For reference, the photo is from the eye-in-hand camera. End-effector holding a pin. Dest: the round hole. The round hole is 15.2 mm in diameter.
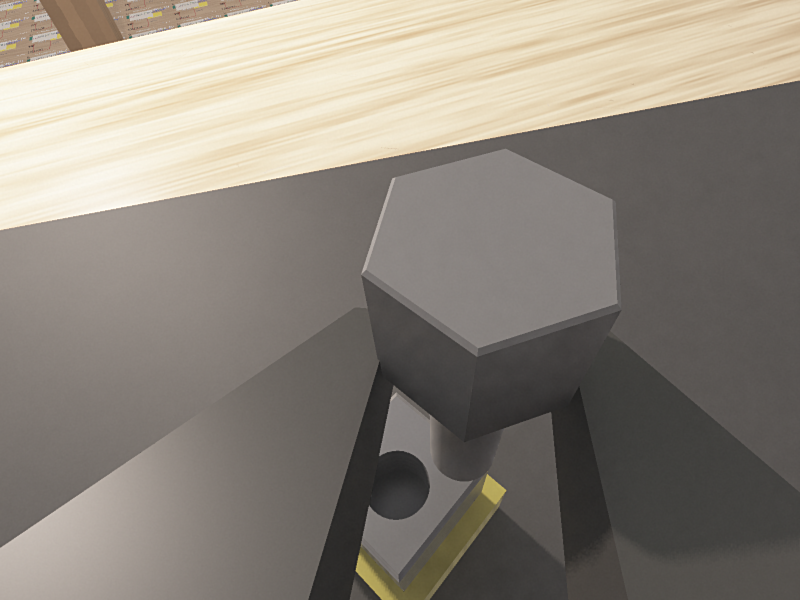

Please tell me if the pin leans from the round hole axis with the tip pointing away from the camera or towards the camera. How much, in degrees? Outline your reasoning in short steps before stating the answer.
If it were straight, the pin would be seen about 19° from end-on
It's seen about 19° from end-on
Its top leans 19 - 19 = 0°
Answer: 0°
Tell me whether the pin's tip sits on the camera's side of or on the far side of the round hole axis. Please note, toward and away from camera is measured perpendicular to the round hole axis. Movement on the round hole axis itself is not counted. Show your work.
Tip at (462, 448), round hole at (396, 483)
Gap along the axis ≈ 11.6 mm
Pushed straight in, it lands at (460, 464)
Its miss has a component of 18.1 px away from the camera
Scale that way ≈ 4.49 px/mm
Offset = 18.1 / 4.49 = 4.0 mm
Answer: far side
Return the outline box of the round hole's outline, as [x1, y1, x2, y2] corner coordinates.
[363, 450, 429, 519]
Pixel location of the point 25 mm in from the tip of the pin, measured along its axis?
(469, 400)
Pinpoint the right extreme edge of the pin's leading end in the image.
(494, 447)
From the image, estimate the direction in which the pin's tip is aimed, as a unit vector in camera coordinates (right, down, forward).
[0.05, 0.58, 0.81]
